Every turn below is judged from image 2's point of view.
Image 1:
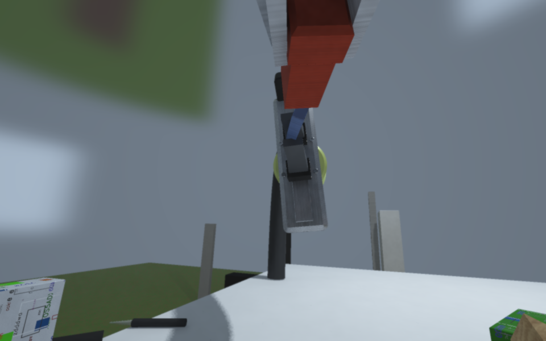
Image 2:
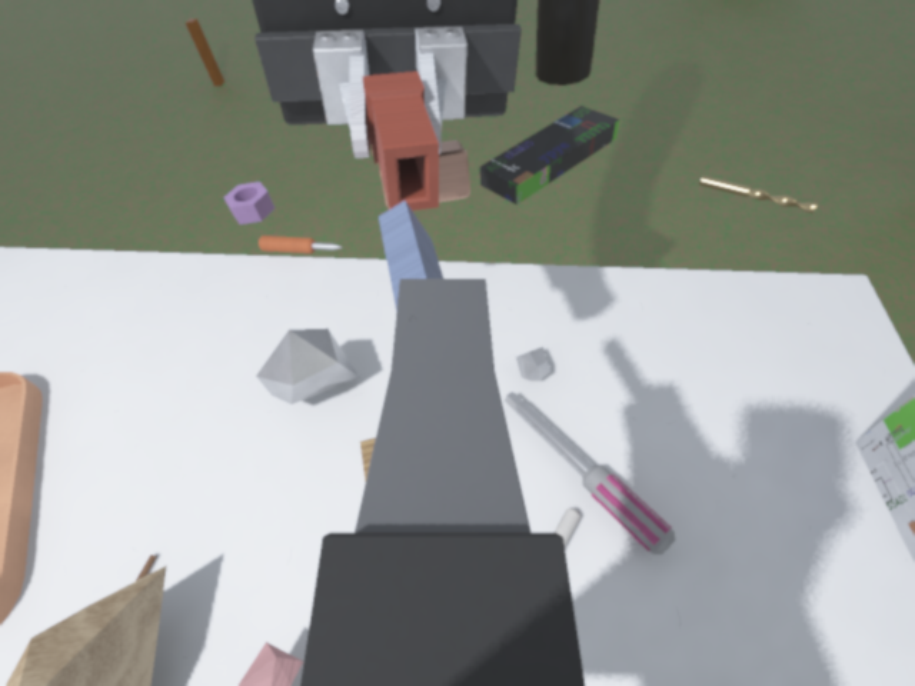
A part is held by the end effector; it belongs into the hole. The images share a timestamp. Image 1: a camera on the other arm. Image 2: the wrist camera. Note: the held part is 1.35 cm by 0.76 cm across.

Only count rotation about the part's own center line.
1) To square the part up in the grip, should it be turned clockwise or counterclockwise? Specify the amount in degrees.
27° clockwise
